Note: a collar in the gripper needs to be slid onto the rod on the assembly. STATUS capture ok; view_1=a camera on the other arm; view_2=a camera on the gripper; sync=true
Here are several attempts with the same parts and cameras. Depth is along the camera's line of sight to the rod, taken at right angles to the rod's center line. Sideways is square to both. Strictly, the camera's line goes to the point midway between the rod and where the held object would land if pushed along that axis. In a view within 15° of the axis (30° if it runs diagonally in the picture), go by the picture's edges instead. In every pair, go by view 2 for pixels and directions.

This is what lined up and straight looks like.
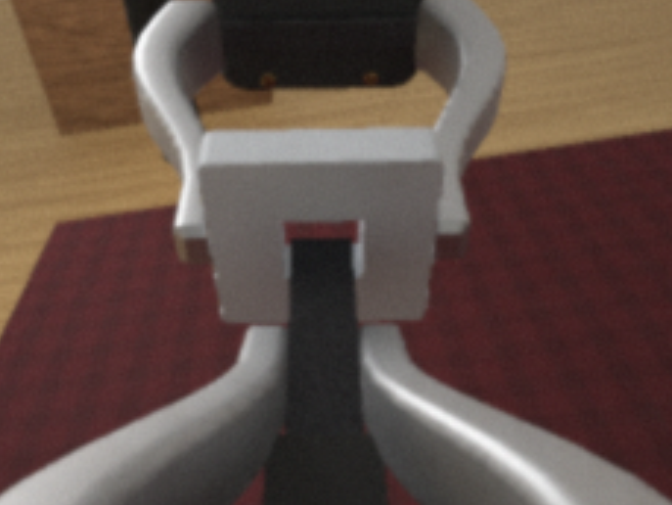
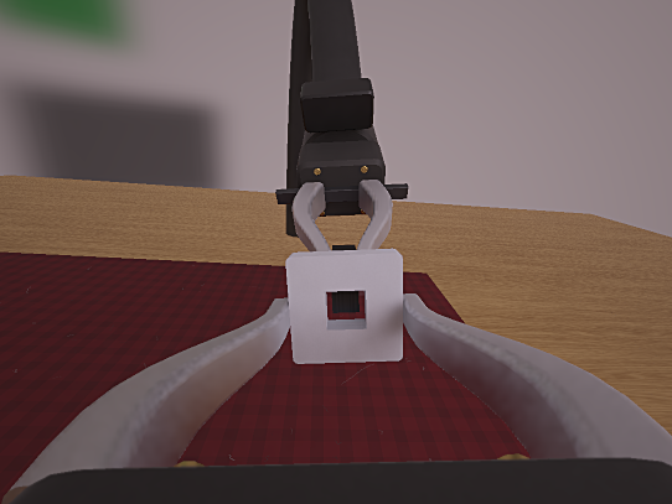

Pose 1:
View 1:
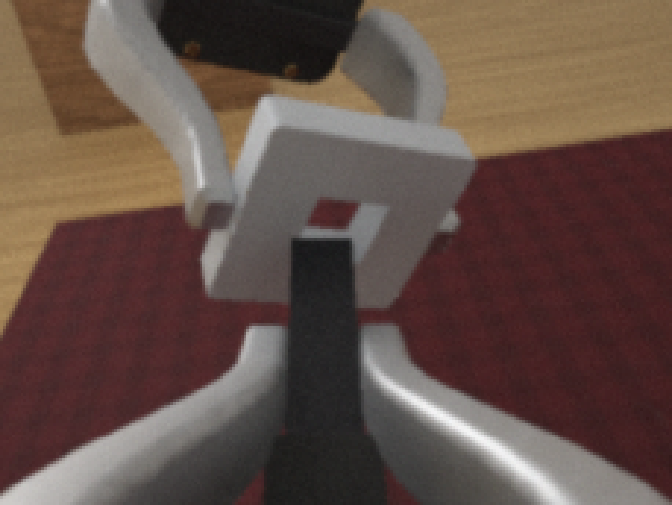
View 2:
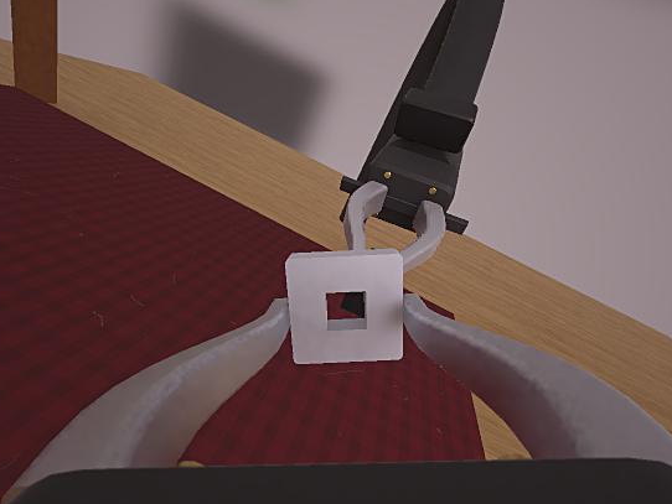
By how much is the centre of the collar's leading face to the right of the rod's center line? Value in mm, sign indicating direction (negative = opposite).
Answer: -4.1
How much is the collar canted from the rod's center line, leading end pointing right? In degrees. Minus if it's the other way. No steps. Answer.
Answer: -14.0
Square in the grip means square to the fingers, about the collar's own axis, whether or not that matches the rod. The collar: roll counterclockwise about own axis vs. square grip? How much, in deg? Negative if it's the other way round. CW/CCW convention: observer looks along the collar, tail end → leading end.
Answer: +0.2

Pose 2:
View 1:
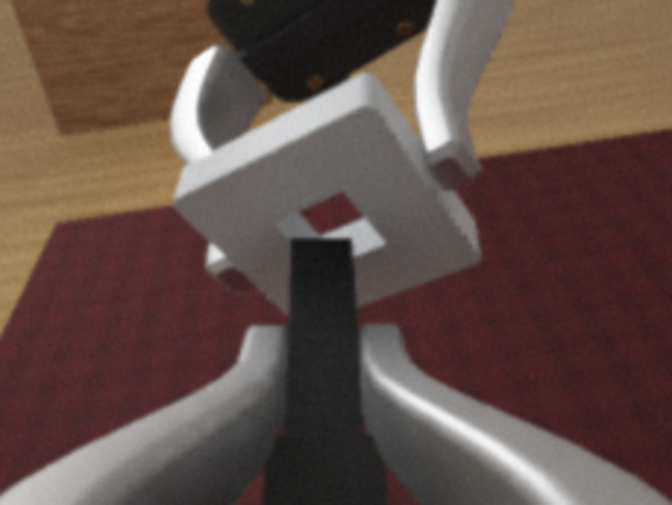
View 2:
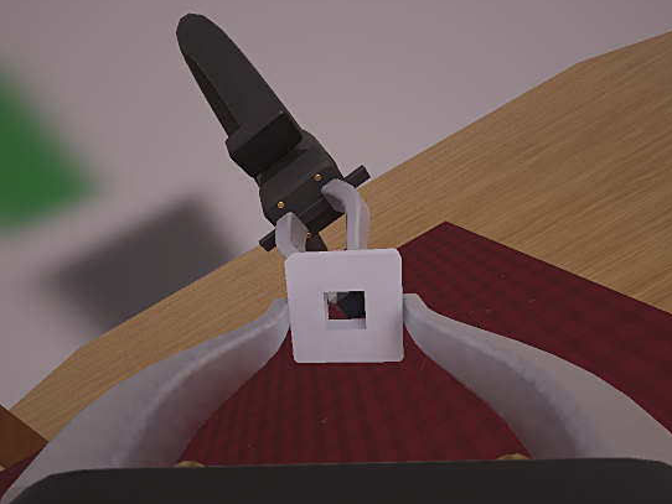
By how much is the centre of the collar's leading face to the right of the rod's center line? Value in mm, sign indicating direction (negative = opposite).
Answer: -3.8
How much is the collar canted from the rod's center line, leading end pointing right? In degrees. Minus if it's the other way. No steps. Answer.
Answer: +3.7
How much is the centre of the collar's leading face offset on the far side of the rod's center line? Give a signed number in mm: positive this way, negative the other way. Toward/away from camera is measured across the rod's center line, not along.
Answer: -3.2
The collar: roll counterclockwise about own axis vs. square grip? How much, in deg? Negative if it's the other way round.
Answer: +1.0

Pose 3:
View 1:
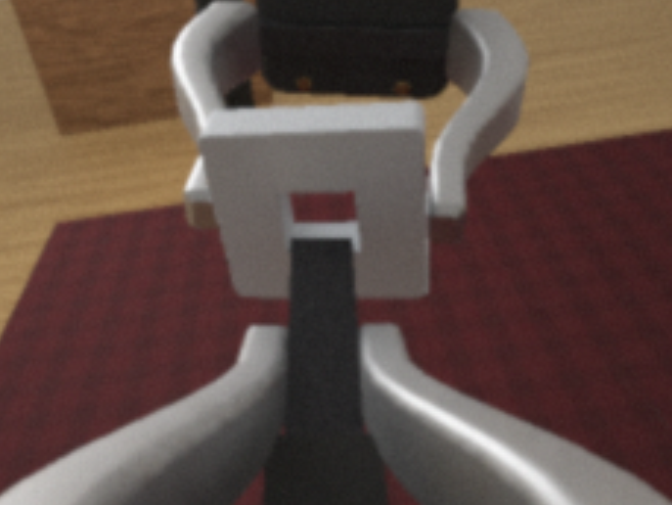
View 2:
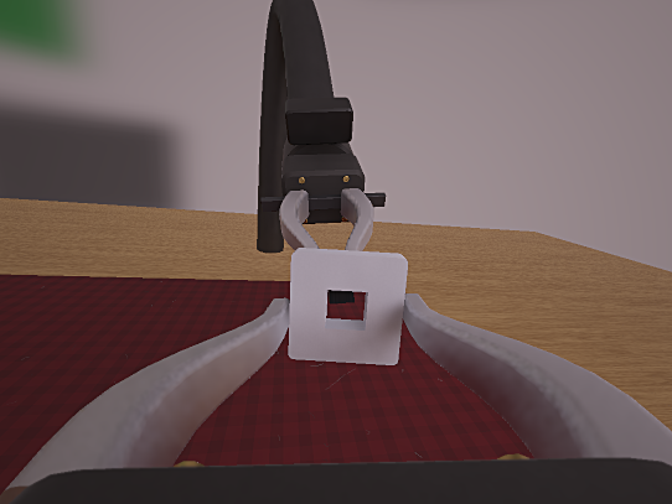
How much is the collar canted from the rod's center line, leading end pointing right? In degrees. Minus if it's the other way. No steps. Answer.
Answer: +7.7
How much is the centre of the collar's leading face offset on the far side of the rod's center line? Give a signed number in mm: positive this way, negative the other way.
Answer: +1.7
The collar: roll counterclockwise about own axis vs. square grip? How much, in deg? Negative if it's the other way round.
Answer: -5.8

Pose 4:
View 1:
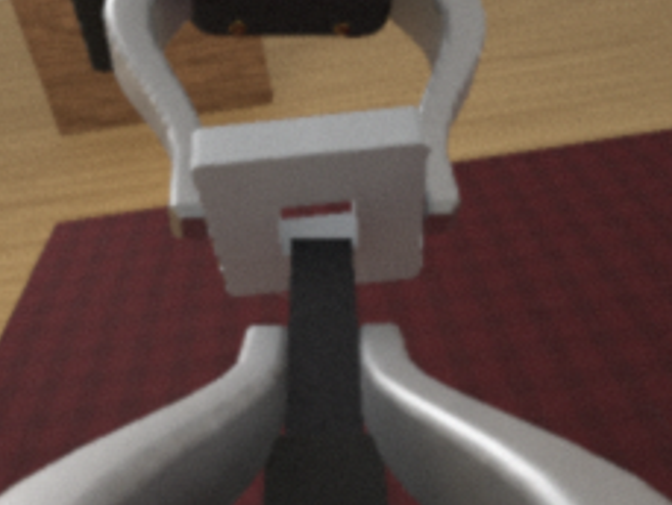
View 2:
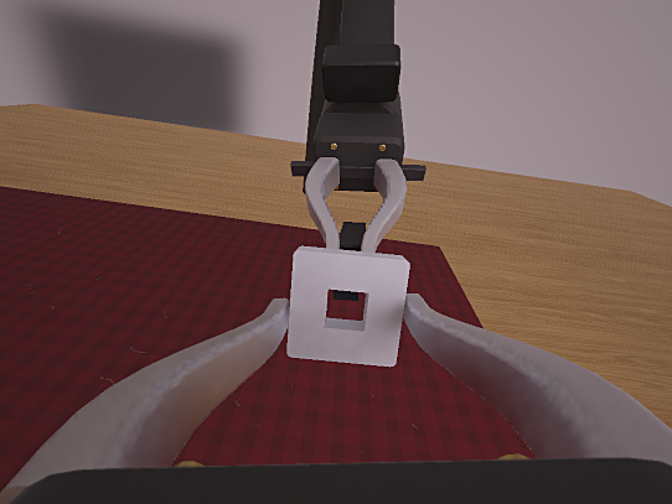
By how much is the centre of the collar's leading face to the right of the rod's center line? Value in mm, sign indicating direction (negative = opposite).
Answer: +1.0
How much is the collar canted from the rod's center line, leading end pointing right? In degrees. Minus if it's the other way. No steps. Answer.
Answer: -3.3
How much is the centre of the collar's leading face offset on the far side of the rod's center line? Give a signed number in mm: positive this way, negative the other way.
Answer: +1.2
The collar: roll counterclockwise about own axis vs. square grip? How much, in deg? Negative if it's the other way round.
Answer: -7.9

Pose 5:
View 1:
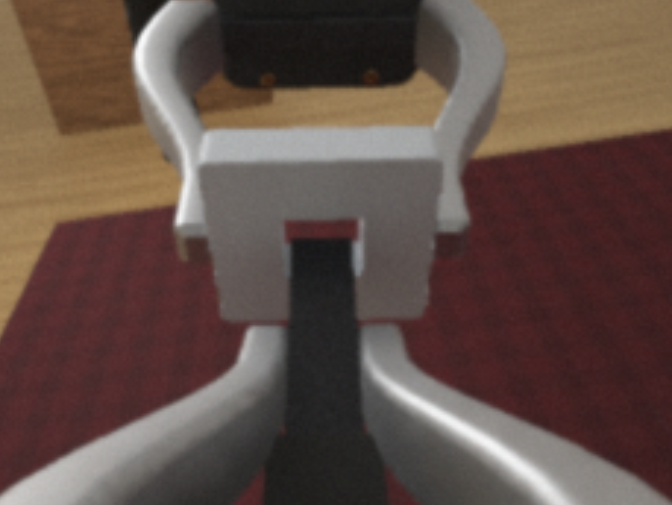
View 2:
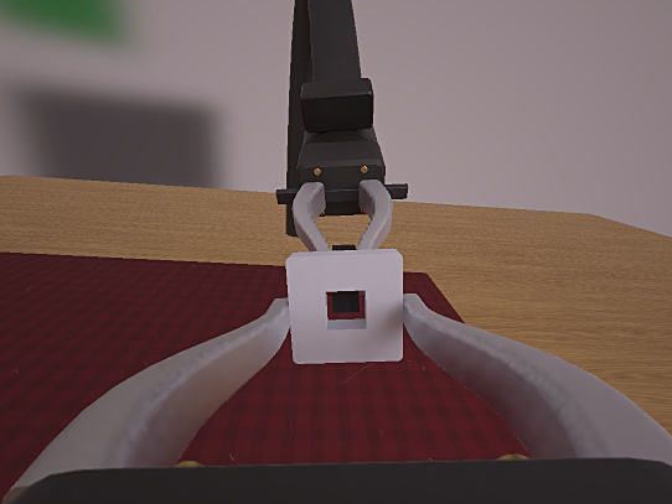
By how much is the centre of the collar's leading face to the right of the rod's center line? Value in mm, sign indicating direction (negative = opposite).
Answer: 0.0
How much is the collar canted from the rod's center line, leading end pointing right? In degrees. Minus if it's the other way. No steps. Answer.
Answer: 0.0
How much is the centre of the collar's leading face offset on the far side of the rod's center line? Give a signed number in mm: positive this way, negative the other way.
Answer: 0.0
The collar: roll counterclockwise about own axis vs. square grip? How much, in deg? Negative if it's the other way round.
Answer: 0.0
